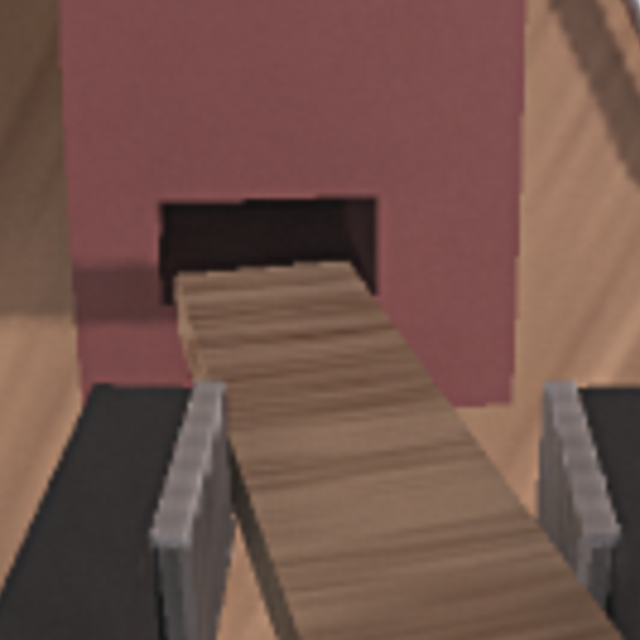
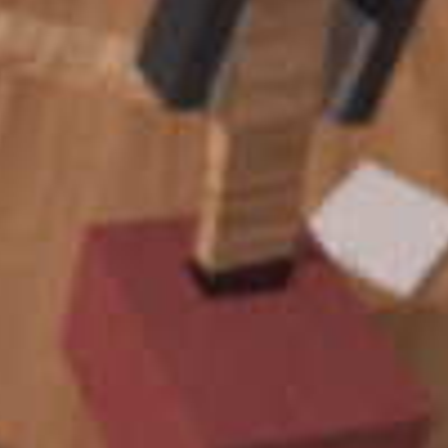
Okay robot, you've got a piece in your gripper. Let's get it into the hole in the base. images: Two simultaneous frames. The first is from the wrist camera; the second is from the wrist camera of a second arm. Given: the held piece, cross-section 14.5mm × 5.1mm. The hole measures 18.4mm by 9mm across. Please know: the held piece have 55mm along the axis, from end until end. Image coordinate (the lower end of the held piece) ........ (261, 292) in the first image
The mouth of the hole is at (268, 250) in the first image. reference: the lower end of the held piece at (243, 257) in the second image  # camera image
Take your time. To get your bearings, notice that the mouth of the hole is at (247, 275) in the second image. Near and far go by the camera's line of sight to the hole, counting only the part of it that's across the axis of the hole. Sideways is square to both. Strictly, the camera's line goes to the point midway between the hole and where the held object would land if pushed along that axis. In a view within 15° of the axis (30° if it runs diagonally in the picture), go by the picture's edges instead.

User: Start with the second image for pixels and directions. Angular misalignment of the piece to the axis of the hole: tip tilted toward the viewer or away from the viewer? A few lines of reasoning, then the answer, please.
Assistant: If it were straight, the piece would be seen about 53° from end-on
It's seen about 50° from end-on
Its tail end leans 53 - 50 = 3° toward the viewer, so its tip points away from the viewer
Answer: Away
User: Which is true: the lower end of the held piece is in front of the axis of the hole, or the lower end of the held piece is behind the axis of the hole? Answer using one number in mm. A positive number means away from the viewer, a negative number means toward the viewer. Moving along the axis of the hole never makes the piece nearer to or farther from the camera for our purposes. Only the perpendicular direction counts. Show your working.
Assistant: The second image: tip at (243, 257), hole at (247, 275)
The first image: tip at (261, 292), hole at (268, 250)
Let g be the gap along the axis, d the offset away from the second image's camera, and s the offset to the right in the second image
s ≈ -1.3 mm
In the second image it looks 2.6 mm out along the axis: 0.79 g + 0.61 d = 2.6
In the first image it looks -1.4 mm across the axis (right is positive): -0.74 d - 0.68 s = -1.4
Solving: g = 0.9 mm, d = 3.1 mm
Answer: 3.1
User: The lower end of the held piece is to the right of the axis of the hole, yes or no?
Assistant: No
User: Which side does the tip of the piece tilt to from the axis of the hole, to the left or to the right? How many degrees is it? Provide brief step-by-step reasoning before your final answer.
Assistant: Tip at (243, 257)
30 mm back along its center line: (266, 99)
If it were straight, that would be at (287, 100)
The difference has a component of 20.6 px to the left
At about 6.9 px/mm, that's 20.6 / 6.9 = 3.0 mm
Its tail end leans asin(3.0 / 30) = 6° that way, so its tip points to the right
Answer: Right, 6°
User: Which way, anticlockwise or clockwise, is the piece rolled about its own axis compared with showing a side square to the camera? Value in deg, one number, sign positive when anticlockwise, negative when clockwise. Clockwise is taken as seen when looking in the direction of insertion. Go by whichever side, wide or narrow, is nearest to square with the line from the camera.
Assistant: 31
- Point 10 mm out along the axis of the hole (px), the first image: (279, 292)
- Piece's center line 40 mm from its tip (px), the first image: (392, 552)
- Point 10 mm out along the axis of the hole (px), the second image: (261, 225)
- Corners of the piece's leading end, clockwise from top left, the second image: (203, 258), (274, 243), (283, 255), (211, 270)
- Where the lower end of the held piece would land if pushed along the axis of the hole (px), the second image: (242, 261)
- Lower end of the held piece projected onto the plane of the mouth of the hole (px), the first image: (260, 288)
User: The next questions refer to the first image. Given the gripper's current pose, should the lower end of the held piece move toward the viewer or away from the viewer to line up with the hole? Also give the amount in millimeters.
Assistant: Toward, 3.2 mm
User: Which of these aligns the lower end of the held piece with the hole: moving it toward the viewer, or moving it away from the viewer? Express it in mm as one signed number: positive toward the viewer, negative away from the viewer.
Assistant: 3.2
